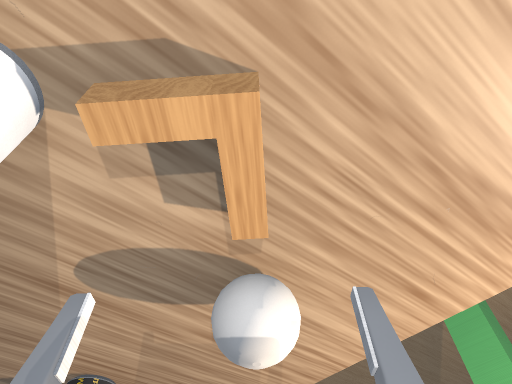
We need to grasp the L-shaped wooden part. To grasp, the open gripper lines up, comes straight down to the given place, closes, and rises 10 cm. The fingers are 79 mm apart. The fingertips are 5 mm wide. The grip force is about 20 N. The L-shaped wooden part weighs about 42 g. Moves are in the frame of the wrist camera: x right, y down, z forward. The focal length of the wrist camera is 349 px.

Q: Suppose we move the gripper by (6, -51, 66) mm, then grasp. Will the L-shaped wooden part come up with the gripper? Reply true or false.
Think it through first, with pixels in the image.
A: Open fingertips: (166, 154) and (326, 150)
Their height above the table: 16 mm
Way in: clear.
The fingers overlap it by 7 mm from their tips.
Width at the pads: 20 mm
Once gripped, the pads press on it head-on.
Weight: about 42 g
Center of mass: (211, 144), 16 mm horizontally from the middle of where it's gripped
The pads can hold that.
Answer: true

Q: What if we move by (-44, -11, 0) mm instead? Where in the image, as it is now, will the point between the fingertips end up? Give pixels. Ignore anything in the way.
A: (79, 259)

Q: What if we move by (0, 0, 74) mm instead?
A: (236, 252)

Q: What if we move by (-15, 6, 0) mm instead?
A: (173, 313)
